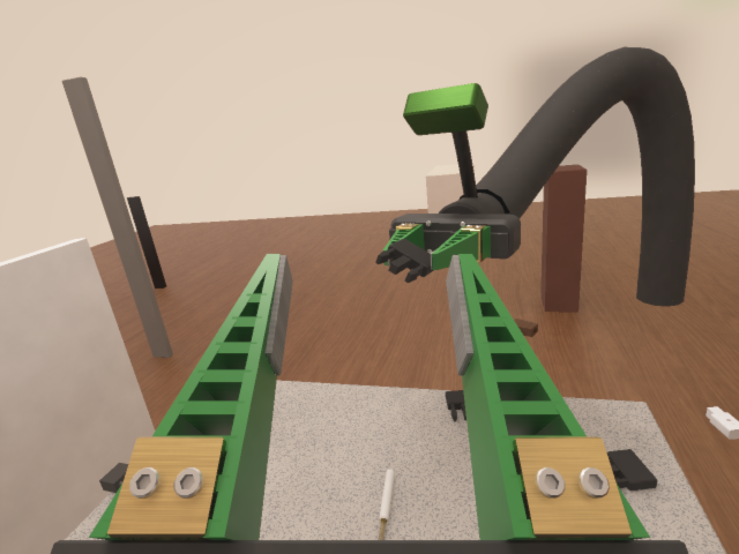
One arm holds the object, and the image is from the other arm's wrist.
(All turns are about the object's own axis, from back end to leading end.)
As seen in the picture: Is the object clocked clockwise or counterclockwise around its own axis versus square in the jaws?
clockwise
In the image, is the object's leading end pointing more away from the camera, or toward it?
toward
